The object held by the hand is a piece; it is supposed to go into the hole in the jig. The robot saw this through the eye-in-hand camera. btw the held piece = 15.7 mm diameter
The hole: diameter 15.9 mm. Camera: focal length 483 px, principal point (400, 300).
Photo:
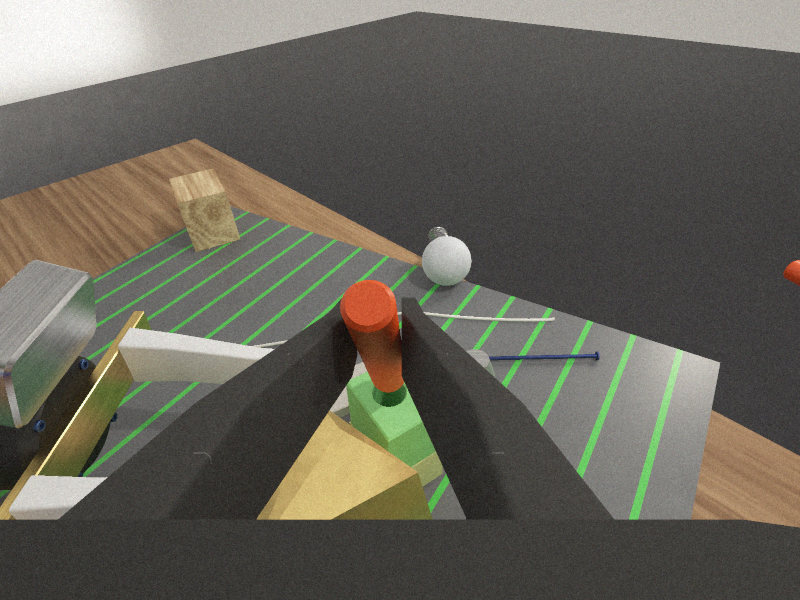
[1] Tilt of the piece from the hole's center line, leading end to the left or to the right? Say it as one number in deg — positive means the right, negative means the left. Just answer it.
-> 3

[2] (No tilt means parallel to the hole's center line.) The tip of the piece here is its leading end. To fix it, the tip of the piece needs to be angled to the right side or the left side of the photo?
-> It needs to be angled to the left side.

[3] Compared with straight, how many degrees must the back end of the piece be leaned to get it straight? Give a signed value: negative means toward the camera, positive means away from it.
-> +25°

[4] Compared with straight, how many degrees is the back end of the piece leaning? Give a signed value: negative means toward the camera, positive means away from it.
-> -25°
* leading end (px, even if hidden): (388, 375)
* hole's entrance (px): (389, 391)
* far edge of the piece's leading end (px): (387, 361)
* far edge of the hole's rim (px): (388, 378)
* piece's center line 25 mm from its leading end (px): (384, 361)
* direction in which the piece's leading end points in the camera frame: [0.04, 0.37, 0.93]
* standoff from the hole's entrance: 12 mm
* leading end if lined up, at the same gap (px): (388, 375)
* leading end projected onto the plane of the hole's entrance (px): (389, 391)
